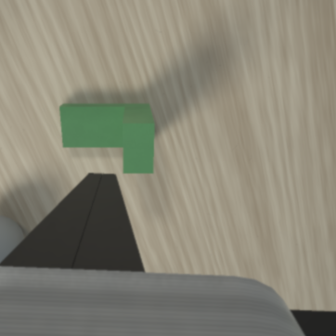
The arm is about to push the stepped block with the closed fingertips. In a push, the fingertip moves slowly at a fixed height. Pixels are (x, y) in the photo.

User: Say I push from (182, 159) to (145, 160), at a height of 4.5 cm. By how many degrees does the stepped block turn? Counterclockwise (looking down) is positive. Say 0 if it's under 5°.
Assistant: -8
